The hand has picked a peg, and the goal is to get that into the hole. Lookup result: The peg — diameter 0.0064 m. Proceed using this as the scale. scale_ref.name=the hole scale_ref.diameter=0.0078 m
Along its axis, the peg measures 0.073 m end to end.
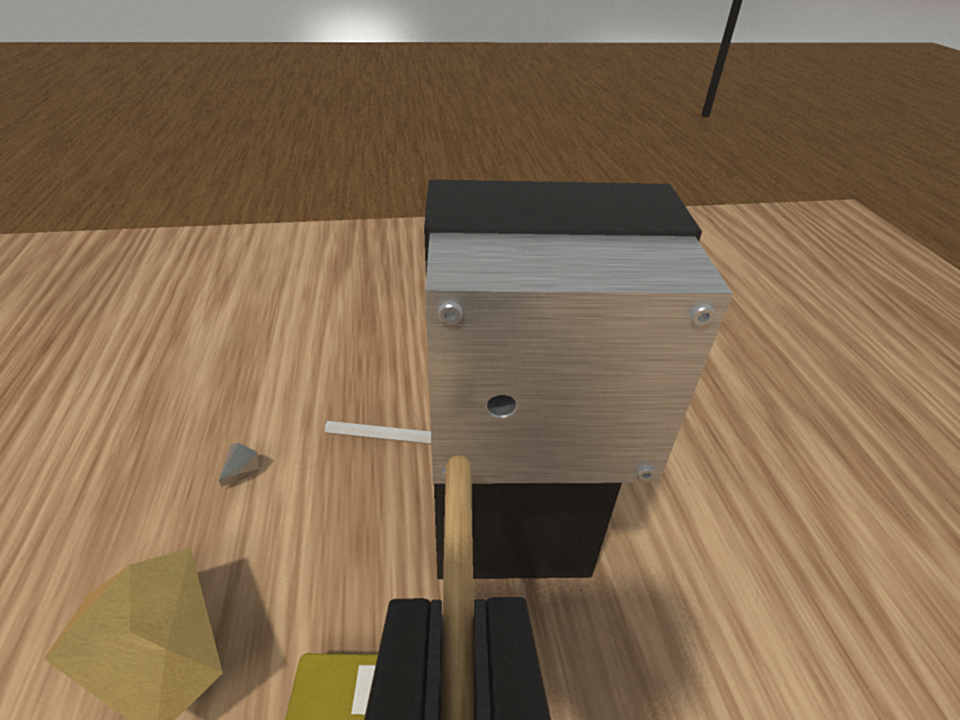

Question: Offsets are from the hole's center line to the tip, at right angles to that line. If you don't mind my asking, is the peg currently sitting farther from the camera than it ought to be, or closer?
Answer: farther
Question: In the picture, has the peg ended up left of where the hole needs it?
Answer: Yes
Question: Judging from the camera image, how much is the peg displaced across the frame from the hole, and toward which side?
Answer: 12 mm toward the left
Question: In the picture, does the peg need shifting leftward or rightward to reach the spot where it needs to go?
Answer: It needs shifting rightward.
